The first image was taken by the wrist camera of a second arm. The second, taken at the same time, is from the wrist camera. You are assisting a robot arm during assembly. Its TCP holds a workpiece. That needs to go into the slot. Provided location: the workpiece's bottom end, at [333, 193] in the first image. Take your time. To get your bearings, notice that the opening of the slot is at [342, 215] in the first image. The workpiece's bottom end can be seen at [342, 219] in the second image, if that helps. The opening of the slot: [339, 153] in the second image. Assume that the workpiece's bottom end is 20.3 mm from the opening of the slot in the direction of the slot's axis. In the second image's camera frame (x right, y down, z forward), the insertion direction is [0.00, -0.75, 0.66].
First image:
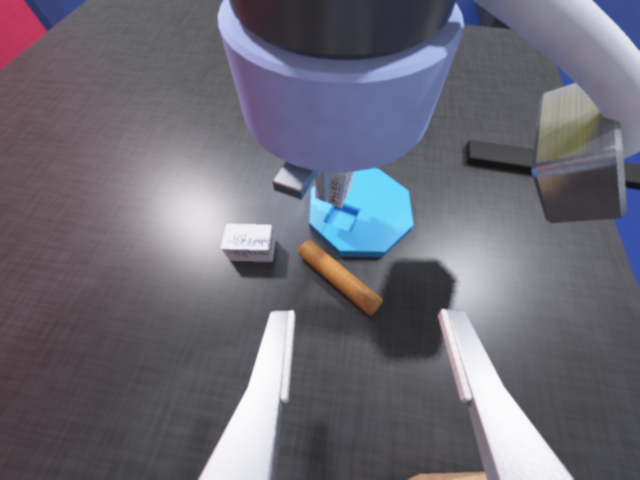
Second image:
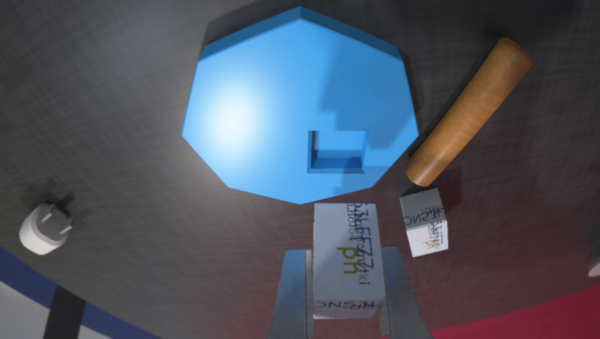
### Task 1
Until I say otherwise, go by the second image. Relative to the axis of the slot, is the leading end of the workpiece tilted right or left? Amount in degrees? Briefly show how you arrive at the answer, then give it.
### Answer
Leading end at [342, 219]
20 mm back along its center line: [345, 278]
If it were straight, that would be at [347, 279]
The difference has a component of 2.2 px left
At about 3.66 px/mm, that's 2.2 / 3.66 = 0.6 mm
Its tail end leans asin(0.6 / 20) = 2° that way, so its leading end points right
Answer: Right, 2°

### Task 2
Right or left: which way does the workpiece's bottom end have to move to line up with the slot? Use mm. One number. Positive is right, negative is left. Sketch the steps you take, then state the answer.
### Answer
Leading end at [342, 219], slot at [339, 153]
Gap along the axis ≈ 20.3 mm
Pushed straight in, it lands at [337, 168]
Its miss has a component of 2.8 px left
Scale that way ≈ 2.99 px/mm
Offset = 2.8 / 2.99 = 0.9 mm
Answer: 0.9

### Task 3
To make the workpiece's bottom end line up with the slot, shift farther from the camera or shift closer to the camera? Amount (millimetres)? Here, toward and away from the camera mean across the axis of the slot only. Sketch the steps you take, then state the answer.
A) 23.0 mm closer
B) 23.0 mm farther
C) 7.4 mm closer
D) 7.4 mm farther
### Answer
The second image: leading end at [342, 219], slot at [339, 153]
The first image: leading end at [333, 193], slot at [342, 215]
Let g be the gap along the axis, d the offset away from the second image's camera, and s the offset to the right in the second image
s ≈ -0.9 mm
In the second image it looks 20.0 mm out along the axis: 0.73 g + 0.68 d = 20.0
In the first image it looks -7.2 mm across the axis (right is positive): -0.99 d - 0.15 s = -7.2
Solving: g = 20.5 mm, d = 7.4 mm
Answer: C

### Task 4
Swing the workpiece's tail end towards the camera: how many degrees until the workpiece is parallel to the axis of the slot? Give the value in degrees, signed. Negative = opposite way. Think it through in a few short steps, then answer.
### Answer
Leading end at [342, 219]
20 mm back along its center line: [345, 278]
If it were straight, that would be at [347, 279]
The difference has a component of 1.1 px closer to the camera
At about 1.3 px/mm, that's 1.1 / 1.3 = 0.8 mm
Its tail end leans asin(0.8 / 20) = 2° that way, so its leading end points farther from the camera
Answer: -2
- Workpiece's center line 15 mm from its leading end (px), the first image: [335, 177]
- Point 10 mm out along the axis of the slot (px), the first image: [343, 207]
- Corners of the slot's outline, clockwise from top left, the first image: [335, 201], [359, 210], [349, 230], [325, 221]
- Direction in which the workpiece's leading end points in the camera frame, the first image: [-0.06, 0.51, 0.86]
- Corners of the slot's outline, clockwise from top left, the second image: [312, 133], [370, 133], [362, 171], [310, 171]
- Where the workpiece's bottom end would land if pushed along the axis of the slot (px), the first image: [332, 212]

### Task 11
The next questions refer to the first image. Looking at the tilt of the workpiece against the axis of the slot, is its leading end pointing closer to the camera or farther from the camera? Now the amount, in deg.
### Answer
Closer, 1°
